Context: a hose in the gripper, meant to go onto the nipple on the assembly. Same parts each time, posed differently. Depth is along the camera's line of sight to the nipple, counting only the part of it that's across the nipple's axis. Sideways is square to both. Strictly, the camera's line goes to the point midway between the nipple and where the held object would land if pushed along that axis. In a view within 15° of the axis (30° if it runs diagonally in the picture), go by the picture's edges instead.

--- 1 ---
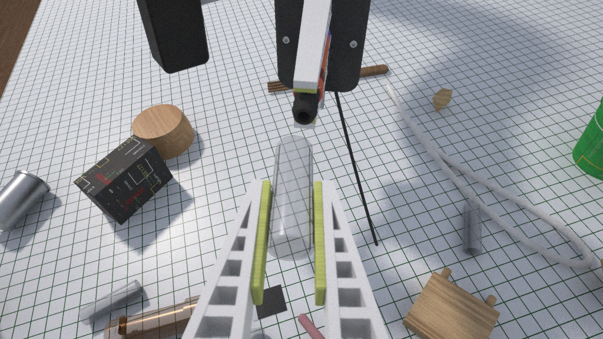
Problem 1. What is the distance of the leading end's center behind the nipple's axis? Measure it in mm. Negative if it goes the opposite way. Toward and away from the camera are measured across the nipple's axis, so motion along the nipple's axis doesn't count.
-3.1

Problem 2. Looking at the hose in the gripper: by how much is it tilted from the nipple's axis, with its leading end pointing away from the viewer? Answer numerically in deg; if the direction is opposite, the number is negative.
+4

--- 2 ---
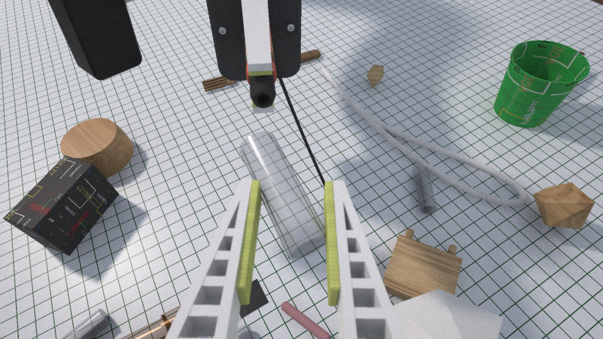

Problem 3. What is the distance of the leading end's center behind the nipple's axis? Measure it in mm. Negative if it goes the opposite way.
-2.2

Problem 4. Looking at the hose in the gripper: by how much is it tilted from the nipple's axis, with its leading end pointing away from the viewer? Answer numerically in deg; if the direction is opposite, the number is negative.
-8

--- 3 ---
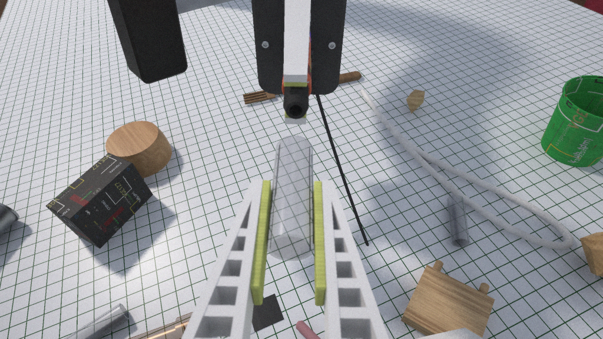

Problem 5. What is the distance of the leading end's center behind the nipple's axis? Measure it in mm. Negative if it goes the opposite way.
0.0

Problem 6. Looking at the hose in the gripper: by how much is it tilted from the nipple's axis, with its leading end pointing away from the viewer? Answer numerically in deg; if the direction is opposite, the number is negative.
0

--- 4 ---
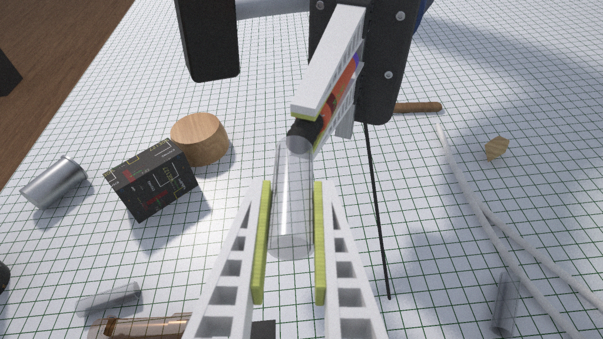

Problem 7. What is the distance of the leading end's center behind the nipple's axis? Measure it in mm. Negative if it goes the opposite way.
0.0
